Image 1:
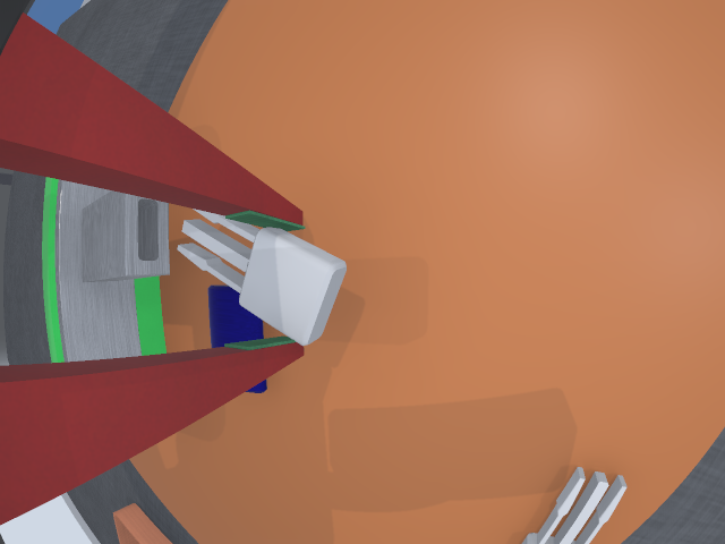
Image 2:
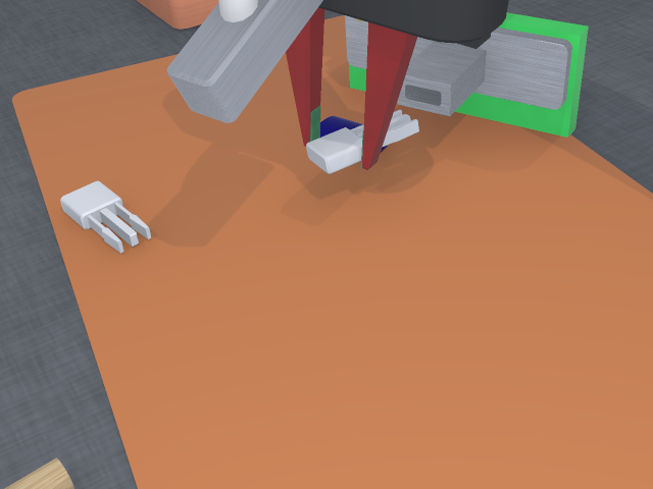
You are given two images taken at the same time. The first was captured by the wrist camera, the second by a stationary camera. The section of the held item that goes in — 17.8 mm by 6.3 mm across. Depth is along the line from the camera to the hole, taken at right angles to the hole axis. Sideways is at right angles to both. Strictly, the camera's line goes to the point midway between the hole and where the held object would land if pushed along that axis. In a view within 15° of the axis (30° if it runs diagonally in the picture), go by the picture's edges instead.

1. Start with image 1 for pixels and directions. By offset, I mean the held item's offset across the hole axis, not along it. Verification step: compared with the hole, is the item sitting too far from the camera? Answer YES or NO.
YES
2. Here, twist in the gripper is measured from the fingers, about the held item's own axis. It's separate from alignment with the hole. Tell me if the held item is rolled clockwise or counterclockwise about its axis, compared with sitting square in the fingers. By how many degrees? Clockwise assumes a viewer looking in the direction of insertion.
counterclockwise, 14°
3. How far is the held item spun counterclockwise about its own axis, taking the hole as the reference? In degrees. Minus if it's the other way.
+7
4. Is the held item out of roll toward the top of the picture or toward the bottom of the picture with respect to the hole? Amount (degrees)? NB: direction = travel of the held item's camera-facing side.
down, 7°
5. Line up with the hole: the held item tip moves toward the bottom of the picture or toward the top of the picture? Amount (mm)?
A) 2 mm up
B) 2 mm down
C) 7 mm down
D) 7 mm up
A
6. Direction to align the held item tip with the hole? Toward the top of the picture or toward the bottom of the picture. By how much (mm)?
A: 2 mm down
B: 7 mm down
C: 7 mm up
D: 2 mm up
D
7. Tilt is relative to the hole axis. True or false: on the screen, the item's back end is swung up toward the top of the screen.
False
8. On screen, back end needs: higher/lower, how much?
Higher, 30°
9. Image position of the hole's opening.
[148, 229]
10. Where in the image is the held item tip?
[189, 224]
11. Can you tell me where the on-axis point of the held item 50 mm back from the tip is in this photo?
[324, 305]
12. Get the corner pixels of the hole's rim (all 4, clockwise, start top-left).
[138, 198], [158, 200], [158, 260], [138, 260]
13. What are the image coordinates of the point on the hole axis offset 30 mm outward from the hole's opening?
[206, 211]
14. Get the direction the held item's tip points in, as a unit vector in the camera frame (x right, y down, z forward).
[-0.85, -0.44, 0.28]
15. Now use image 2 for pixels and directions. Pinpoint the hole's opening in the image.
[422, 95]
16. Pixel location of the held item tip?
[409, 120]
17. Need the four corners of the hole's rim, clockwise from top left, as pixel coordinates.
[405, 84], [441, 91], [441, 106], [405, 98]
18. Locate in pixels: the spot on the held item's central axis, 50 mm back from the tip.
[317, 158]
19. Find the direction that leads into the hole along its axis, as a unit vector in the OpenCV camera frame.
[0.53, -0.53, 0.66]
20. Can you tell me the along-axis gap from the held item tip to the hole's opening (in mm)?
14 mm
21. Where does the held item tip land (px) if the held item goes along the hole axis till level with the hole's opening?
[422, 107]
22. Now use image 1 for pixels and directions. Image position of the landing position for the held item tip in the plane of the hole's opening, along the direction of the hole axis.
[165, 231]
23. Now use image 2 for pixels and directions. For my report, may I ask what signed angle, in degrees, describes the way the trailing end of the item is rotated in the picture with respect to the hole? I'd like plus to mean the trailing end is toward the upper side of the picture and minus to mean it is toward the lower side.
+19°
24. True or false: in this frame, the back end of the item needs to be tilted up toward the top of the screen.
False
